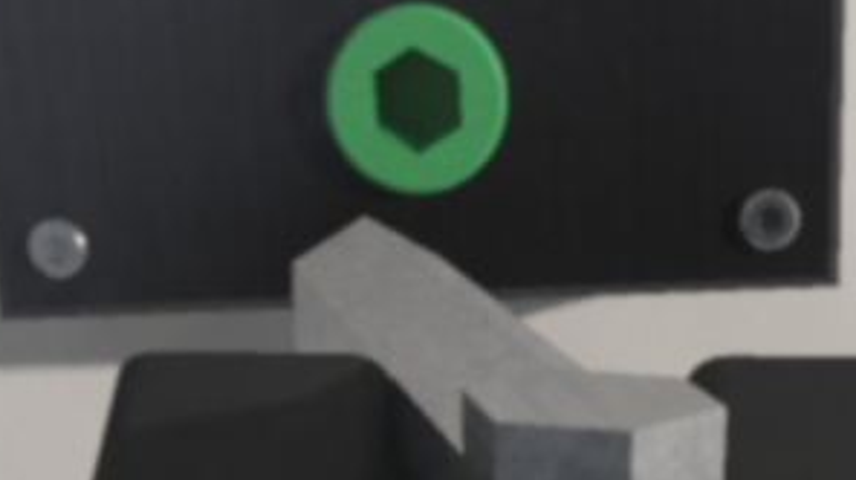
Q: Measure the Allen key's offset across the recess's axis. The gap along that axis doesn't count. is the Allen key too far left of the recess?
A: no
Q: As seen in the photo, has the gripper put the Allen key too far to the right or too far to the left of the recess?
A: It has put it too far to the right.
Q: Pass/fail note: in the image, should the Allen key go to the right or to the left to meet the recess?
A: To the left
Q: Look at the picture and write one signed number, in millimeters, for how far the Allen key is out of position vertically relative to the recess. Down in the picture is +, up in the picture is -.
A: +2 mm
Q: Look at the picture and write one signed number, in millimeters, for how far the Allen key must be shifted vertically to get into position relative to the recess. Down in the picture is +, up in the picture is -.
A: -2 mm
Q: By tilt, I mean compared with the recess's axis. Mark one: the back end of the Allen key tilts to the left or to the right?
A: right
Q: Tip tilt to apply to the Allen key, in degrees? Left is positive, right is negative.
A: -15°
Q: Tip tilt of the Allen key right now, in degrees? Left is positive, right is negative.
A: +15°
